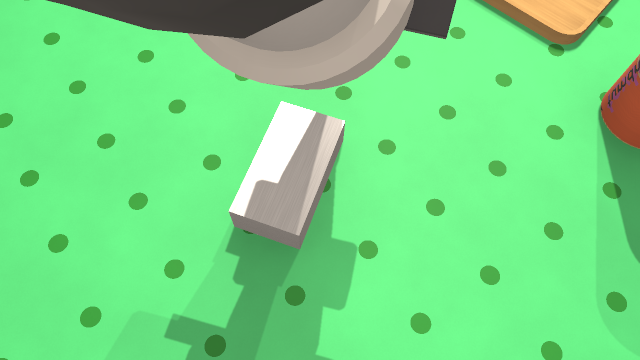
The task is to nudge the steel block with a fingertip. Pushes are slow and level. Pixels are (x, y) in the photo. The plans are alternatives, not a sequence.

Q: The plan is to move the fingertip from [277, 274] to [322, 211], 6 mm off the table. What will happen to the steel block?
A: It slides, and turns counterclockwise by about 25° (seen from above).

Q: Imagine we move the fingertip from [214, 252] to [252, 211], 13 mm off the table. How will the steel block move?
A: It slides along with almost no turn.

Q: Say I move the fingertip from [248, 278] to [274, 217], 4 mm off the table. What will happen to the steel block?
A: It slides along with almost no turn.

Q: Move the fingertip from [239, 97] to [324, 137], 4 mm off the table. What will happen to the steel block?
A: It slides, and turns clockwise by about 45° (seen from above).

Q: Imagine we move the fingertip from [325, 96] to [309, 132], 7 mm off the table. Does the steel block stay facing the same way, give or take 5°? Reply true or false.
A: true

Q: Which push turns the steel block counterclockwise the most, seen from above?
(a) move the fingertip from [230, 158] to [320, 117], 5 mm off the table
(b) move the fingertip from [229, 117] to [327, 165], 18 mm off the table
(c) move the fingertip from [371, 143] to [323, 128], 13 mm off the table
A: (c)
